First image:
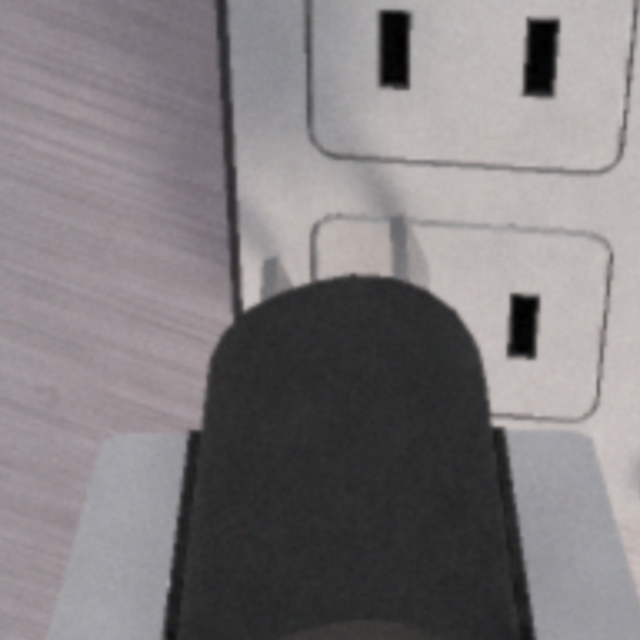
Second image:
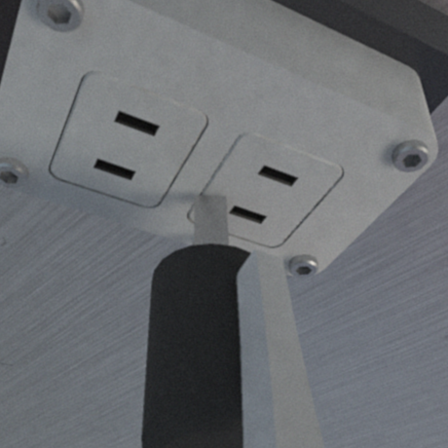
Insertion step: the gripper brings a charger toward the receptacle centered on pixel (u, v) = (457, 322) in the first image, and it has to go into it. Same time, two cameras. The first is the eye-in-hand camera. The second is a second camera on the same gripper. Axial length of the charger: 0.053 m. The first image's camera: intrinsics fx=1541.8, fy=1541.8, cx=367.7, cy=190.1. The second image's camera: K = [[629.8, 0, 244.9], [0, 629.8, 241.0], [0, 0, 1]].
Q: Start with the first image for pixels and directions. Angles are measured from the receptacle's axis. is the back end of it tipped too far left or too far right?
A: right

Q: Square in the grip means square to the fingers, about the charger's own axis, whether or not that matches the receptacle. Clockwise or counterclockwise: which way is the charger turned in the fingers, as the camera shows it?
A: counterclockwise

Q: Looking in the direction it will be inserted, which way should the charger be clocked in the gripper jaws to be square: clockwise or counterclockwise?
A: Clockwise

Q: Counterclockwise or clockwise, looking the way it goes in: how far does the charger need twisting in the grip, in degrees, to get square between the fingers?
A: clockwise, 22 degrees

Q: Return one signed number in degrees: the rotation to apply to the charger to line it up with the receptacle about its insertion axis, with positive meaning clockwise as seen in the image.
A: 22

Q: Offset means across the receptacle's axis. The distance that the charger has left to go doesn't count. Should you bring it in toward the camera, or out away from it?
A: Out away from it

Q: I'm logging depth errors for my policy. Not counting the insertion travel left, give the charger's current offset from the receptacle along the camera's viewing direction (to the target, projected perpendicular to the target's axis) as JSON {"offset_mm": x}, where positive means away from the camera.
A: {"offset_mm": -5.5}

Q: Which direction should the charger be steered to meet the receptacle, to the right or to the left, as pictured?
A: It should be steered to the right.

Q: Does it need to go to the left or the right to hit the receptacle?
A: right
